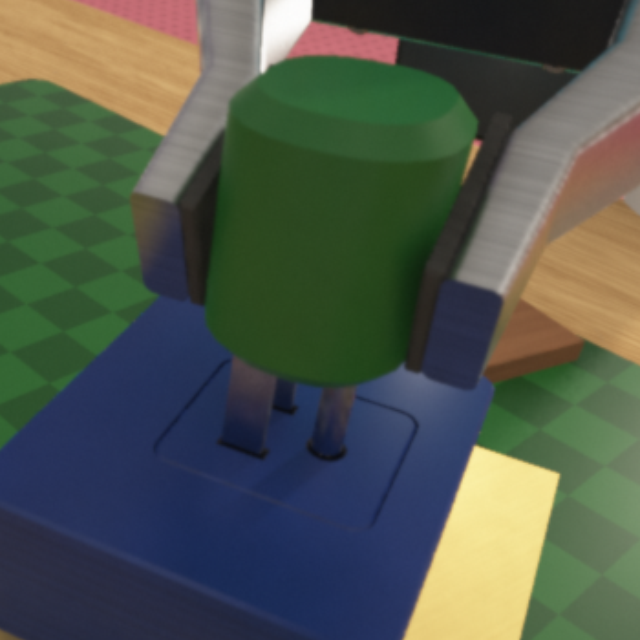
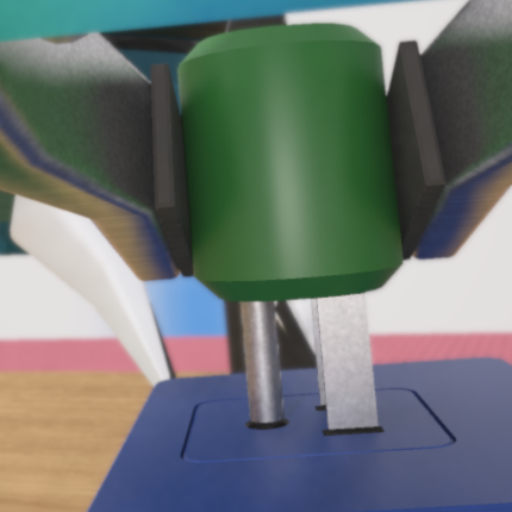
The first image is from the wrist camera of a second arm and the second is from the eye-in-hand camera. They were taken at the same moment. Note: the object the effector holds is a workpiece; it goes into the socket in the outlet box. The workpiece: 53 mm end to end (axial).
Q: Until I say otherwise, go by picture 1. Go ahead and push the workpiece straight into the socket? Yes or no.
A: Yes. It's lined up and straight, so guide it straight in.
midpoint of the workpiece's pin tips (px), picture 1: (289, 435)
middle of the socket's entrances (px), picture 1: (289, 435)
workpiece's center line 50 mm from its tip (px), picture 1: (353, 109)
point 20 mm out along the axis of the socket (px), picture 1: (312, 323)
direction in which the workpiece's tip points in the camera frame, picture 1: [-0.06, 0.79, 0.61]
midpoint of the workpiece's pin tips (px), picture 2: (310, 418)
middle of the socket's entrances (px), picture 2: (309, 420)
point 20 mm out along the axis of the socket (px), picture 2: (296, 274)
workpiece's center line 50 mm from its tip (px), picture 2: (278, 61)
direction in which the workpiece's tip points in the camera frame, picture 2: [0.08, 0.99, -0.08]
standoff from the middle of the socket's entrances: 0.2 mm
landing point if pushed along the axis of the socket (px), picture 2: (310, 420)
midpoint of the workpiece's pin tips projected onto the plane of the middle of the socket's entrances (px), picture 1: (288, 436)
